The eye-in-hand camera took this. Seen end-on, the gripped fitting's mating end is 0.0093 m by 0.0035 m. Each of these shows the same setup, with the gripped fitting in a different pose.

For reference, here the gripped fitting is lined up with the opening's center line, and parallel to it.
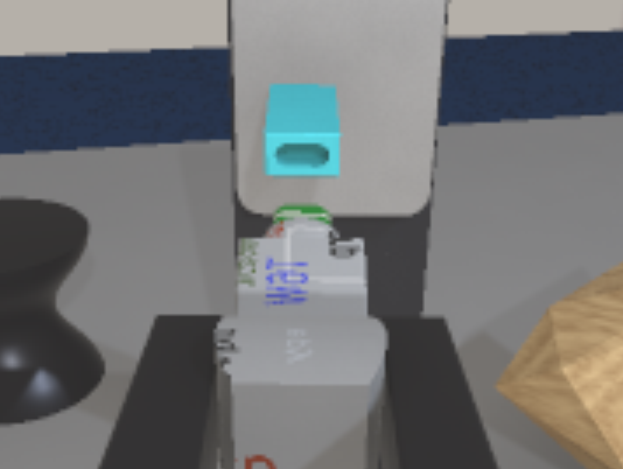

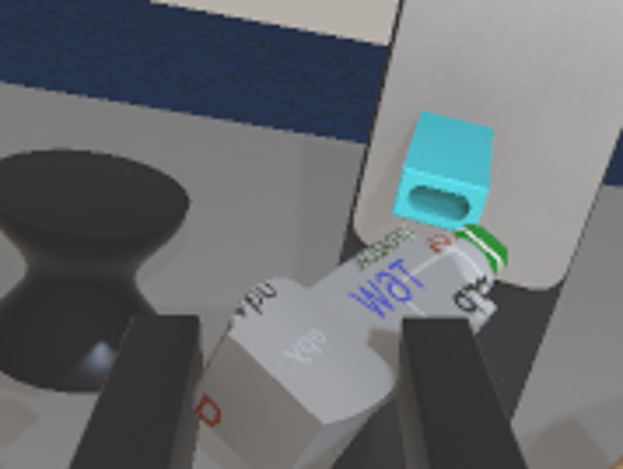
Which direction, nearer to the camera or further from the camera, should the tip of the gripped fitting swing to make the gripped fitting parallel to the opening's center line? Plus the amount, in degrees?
nearer, 1 deg
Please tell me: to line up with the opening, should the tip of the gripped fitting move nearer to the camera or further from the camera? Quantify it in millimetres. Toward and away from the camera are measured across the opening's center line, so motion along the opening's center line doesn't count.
nearer, 3.3 mm
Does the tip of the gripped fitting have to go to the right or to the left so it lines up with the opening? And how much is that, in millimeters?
left, 8.9 mm
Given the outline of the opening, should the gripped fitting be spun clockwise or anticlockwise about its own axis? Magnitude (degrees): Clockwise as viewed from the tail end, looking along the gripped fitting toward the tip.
anticlockwise, 18 deg
